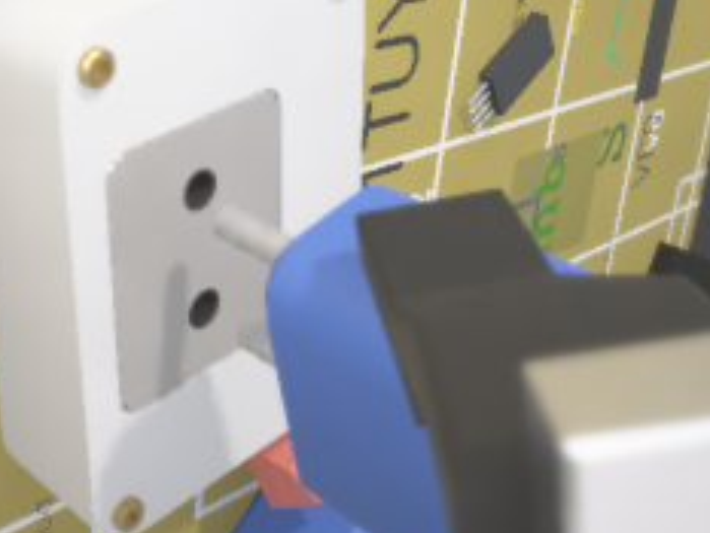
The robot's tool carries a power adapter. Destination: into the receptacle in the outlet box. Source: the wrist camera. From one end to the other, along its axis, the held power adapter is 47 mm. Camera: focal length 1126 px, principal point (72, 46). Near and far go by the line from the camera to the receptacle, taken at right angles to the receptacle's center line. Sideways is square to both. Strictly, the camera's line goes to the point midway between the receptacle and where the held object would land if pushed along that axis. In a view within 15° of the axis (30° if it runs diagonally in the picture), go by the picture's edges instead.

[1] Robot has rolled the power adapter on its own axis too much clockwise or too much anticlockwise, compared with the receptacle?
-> anticlockwise

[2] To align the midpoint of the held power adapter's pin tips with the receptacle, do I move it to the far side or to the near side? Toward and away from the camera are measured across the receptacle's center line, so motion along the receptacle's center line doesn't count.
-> Far side

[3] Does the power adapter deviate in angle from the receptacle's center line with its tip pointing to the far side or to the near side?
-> Far side
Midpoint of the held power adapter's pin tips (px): (234, 277)
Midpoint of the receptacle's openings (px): (202, 250)
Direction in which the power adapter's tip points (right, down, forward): [-0.59, -0.24, 0.77]
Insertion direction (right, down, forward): [-0.62, -0.25, 0.75]
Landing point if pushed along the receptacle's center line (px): (194, 255)
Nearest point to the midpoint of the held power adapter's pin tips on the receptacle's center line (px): (243, 272)
